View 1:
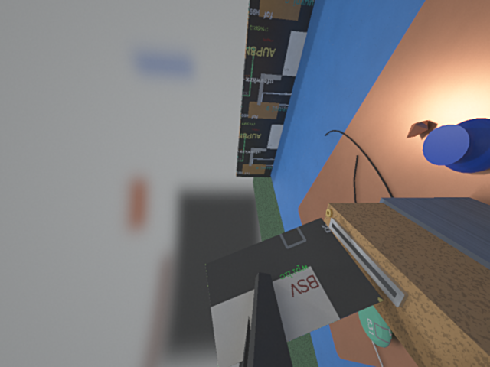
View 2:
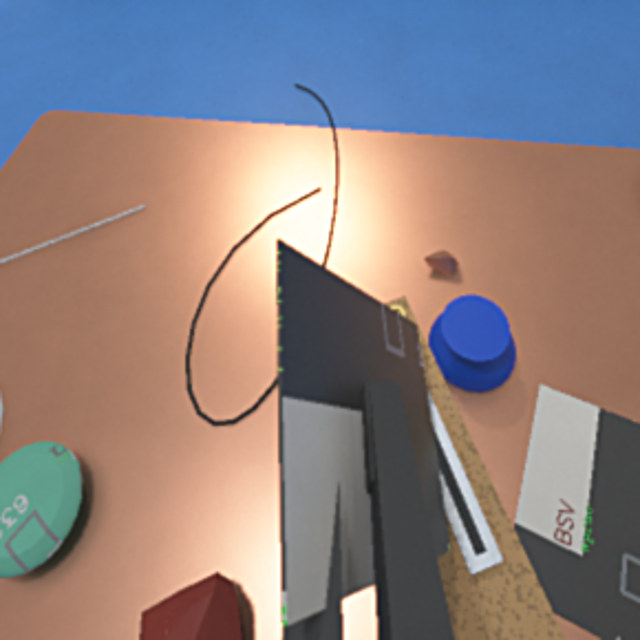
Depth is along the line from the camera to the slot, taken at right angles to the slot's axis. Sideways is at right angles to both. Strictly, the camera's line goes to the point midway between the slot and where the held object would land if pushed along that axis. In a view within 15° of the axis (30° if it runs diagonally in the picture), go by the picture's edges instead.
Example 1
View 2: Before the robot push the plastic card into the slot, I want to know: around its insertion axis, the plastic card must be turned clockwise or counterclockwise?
Counterclockwise
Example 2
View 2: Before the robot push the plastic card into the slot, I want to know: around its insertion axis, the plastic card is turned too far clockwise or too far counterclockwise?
Too far clockwise
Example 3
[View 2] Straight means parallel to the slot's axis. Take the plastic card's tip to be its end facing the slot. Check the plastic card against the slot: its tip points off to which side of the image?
Right
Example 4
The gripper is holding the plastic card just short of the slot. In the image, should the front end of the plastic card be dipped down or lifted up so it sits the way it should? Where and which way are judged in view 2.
down
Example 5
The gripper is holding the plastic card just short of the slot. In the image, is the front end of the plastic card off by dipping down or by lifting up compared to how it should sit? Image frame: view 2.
up
